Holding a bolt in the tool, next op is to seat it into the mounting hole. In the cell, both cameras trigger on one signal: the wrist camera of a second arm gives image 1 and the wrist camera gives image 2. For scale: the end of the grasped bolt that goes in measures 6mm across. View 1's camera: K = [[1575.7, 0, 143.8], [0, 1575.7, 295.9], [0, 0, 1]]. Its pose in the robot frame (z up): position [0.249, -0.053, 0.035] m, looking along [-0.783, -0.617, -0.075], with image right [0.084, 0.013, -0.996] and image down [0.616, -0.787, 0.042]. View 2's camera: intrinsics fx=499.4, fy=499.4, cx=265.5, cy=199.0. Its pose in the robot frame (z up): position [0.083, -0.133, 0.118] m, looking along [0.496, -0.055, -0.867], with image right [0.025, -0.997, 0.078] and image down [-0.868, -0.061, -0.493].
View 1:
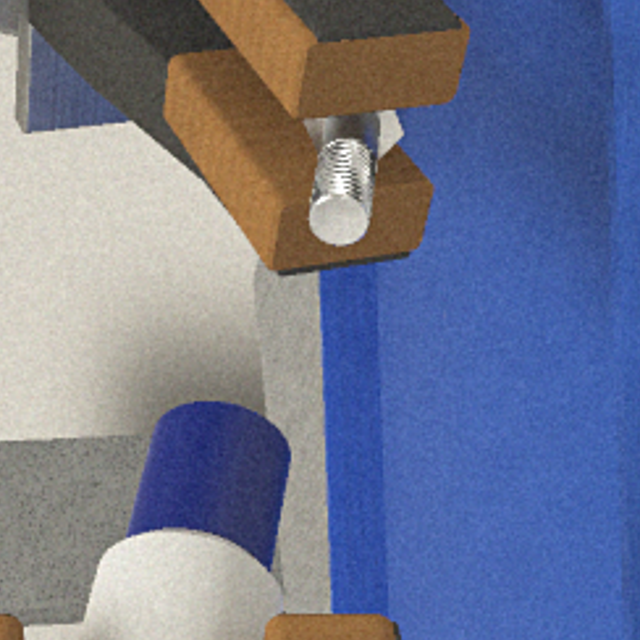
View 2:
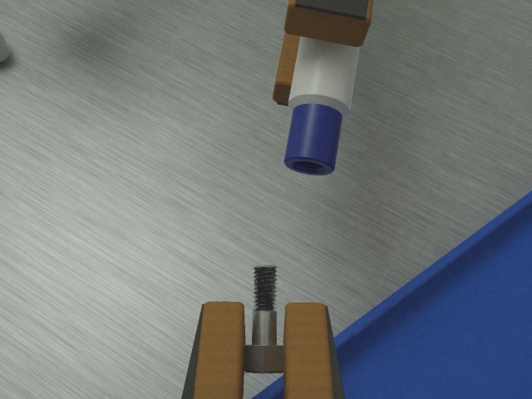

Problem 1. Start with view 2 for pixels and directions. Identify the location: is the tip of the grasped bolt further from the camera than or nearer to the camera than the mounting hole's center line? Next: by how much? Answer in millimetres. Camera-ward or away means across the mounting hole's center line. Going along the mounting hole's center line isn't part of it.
Further, 7 mm
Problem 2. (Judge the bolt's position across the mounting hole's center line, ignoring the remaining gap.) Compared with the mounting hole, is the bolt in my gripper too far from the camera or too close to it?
It's too far from the camera.
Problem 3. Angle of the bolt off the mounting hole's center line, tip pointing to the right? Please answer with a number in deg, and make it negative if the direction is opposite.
-10
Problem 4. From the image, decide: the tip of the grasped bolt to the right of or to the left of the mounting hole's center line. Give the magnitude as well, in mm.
Left, 6 mm
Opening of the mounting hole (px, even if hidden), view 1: (222, 444)
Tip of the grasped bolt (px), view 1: (338, 221)
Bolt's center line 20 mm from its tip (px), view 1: (353, 118)
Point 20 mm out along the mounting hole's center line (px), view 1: (257, 286)
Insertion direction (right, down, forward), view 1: [-0.20, 0.70, -0.68]
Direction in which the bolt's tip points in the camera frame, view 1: [-0.18, 0.58, -0.79]
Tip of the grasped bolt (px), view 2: (265, 266)
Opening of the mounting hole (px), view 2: (308, 167)
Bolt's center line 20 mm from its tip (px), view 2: (264, 352)
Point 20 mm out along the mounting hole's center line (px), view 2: (295, 248)
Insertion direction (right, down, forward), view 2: [0.18, -0.96, 0.23]
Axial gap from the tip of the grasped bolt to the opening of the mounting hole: 25 mm
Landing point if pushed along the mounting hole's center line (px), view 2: (282, 171)
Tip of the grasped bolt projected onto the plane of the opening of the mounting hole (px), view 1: (304, 414)
